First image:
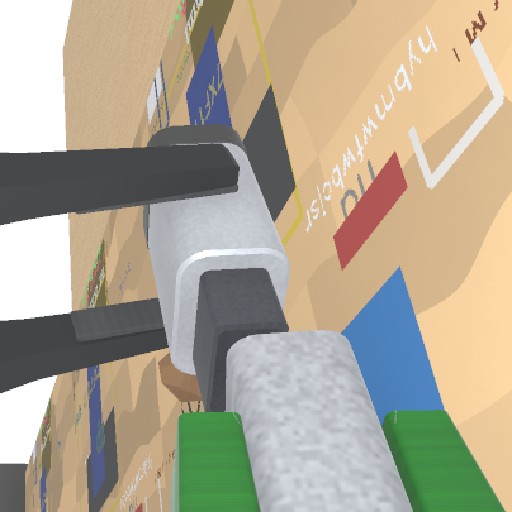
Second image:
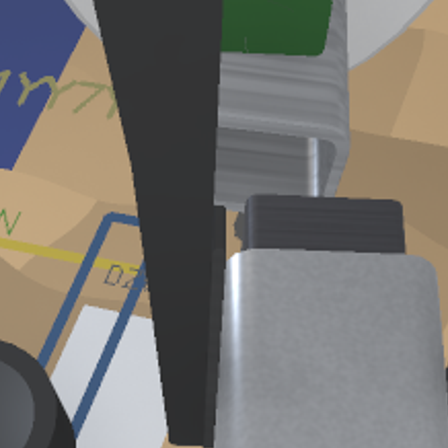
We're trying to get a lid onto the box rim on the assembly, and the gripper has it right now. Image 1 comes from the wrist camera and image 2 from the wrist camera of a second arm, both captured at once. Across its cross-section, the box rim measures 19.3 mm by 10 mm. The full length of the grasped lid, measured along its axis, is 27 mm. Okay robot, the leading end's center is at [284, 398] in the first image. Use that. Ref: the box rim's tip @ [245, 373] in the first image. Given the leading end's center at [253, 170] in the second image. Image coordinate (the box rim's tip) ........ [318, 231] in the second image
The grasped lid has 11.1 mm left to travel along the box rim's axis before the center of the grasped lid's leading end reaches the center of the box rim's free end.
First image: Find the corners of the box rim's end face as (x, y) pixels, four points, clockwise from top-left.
[215, 325], [290, 321], [273, 416], [204, 420]

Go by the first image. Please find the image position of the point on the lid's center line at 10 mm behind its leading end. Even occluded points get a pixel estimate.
[303, 469]

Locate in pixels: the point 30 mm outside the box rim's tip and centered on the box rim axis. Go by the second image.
[312, 55]

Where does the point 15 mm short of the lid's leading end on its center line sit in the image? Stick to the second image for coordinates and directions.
[254, 80]

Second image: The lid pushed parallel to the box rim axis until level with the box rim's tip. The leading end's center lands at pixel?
[254, 238]

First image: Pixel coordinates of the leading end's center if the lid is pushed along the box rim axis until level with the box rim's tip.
[262, 331]

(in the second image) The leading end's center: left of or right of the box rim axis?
left

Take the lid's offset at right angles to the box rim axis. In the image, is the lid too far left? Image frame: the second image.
Yes

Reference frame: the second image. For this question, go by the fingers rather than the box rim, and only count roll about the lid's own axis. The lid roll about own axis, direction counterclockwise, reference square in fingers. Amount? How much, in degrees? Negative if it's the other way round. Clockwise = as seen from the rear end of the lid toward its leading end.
5

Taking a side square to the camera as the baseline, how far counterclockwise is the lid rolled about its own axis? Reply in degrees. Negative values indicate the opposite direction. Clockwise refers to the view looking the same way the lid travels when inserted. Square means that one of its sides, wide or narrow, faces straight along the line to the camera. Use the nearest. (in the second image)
9

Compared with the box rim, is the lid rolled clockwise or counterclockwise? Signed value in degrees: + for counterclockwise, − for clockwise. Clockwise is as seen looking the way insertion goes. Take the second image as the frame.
4

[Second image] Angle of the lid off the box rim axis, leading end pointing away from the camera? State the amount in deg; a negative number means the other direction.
2

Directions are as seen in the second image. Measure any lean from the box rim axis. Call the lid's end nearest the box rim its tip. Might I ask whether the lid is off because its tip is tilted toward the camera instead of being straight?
No
